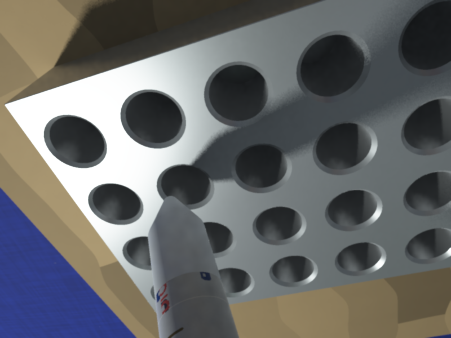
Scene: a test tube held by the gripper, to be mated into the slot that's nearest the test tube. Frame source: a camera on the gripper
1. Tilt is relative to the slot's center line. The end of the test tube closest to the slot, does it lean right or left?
It leans left.
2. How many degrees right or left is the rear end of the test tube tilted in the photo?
16° right.
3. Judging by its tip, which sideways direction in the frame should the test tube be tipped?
Right
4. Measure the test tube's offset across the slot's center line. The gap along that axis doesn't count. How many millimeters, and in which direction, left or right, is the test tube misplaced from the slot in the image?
6.2 mm, left
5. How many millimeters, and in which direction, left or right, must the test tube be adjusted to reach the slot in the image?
6.2 mm, right
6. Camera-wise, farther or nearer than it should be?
Farther
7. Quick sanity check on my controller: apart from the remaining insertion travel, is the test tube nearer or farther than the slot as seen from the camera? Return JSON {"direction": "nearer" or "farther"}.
{"direction": "farther"}
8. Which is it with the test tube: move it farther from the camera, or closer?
Move it closer to the camera, 1.7 mm.
